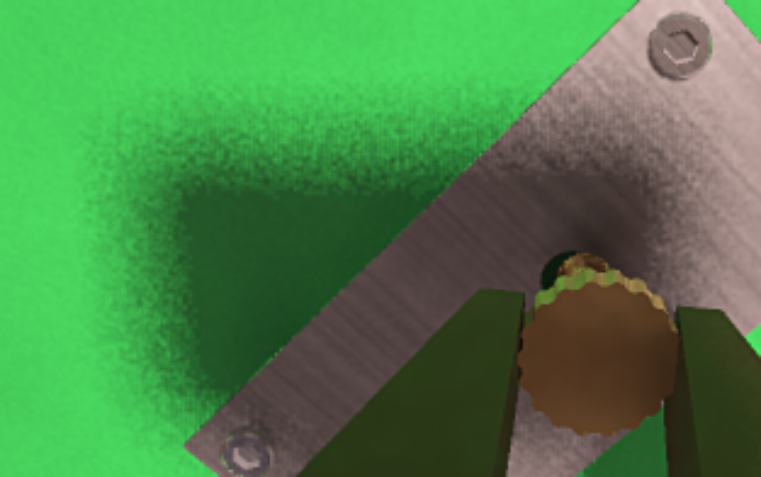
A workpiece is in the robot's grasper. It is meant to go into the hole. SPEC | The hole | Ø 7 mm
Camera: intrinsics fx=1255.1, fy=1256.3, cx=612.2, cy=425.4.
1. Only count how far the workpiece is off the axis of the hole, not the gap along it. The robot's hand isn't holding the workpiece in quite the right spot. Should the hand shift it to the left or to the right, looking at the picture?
It should shift it to the left.

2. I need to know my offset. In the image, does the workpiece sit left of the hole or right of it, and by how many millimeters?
Right of it, 1.1 mm

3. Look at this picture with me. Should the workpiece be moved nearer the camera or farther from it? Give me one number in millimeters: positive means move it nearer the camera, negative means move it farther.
-0.7 mm

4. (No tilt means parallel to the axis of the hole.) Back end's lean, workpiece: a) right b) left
a

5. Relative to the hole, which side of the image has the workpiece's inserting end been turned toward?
Left

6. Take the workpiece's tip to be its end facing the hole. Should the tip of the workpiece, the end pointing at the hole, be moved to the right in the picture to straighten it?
Yes

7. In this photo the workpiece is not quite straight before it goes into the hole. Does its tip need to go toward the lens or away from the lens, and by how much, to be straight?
Toward the lens, 5.8°

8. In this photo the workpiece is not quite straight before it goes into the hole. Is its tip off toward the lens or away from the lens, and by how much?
Away from the lens, 5.8°
